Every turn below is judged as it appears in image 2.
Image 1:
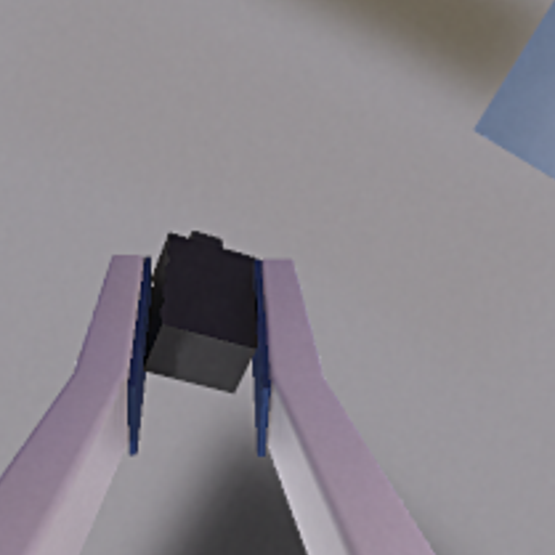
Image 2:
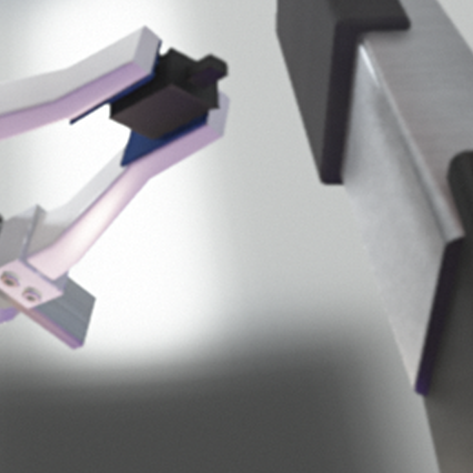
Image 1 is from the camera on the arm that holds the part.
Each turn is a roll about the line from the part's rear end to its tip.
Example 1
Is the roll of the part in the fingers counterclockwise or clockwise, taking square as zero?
Counterclockwise
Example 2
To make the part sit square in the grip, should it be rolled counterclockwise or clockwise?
Clockwise
